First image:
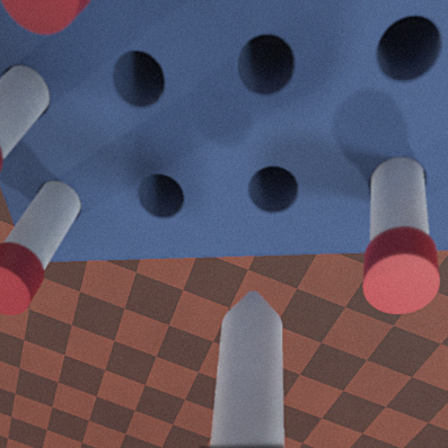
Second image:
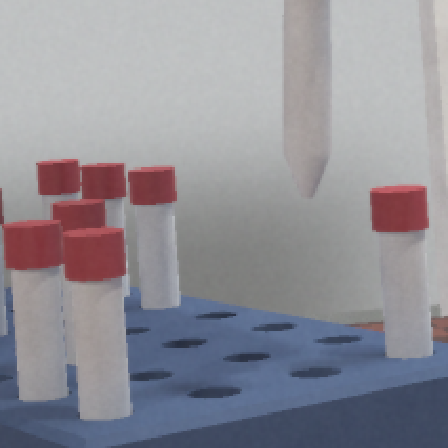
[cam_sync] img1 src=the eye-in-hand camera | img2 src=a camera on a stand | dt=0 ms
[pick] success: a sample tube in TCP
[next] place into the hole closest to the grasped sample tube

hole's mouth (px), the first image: (272, 190)
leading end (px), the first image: (252, 296)
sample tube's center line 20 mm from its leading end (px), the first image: (249, 372)
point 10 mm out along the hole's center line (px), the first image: (267, 215)
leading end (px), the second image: (307, 197)
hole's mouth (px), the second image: (314, 372)
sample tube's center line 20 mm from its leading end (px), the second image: (307, 96)
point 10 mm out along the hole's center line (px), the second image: (311, 321)
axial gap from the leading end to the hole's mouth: 34.9 mm
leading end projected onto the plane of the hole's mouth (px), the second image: (319, 372)
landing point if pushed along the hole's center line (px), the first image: (274, 195)
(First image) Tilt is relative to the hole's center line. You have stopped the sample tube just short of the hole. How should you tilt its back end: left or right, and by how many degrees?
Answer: Left, 6°
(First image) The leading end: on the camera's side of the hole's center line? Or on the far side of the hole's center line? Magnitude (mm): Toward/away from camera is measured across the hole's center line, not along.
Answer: 1.0 mm to the far side
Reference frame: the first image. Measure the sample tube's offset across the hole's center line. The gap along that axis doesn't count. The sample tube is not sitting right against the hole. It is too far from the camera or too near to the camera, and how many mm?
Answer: Too far from the camera, by 1.0 mm.
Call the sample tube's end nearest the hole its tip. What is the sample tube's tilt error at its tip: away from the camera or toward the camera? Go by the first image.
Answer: The tip is off by 3° away from the camera.
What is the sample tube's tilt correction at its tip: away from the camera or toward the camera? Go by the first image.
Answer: The tip needs 3° toward the camera.
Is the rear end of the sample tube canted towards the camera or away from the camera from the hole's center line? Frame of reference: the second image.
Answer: away
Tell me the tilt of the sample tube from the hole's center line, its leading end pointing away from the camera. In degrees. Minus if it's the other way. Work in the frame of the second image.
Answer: -5
